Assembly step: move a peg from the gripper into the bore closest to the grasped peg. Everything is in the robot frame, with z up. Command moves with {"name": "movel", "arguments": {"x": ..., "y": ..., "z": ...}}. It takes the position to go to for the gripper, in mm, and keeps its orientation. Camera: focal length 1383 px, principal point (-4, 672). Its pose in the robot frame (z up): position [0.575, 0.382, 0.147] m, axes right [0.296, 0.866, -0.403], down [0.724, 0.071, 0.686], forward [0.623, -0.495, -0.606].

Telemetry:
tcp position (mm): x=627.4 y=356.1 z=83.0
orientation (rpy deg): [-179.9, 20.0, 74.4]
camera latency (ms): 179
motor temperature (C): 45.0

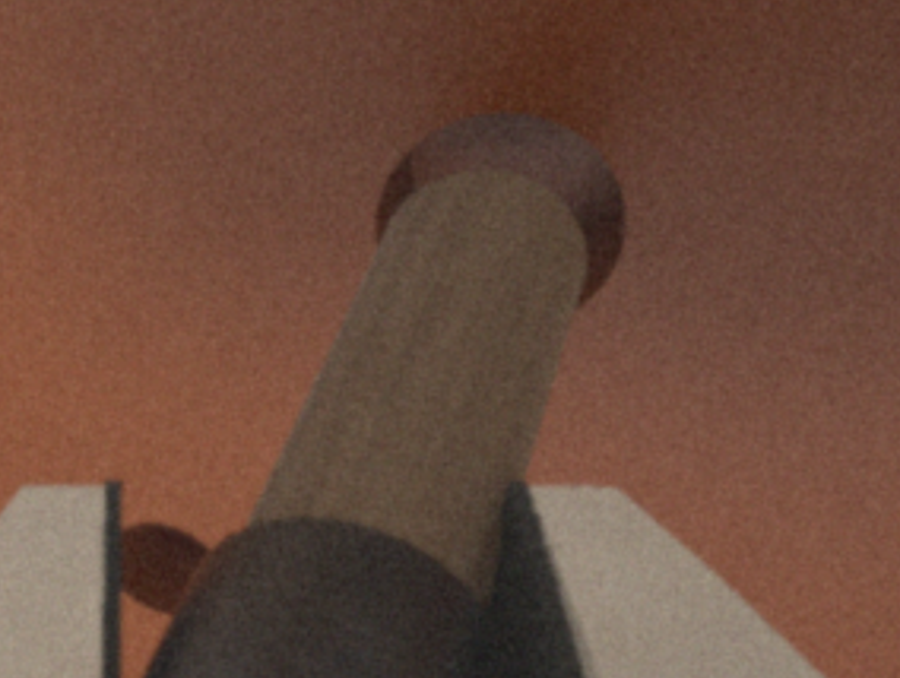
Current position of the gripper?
x=627.4 y=356.1 z=83.0
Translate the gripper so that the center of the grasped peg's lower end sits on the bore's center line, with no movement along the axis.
{"name": "movel", "arguments": {"x": 629.1, "y": 355.6, "z": 83.0}}
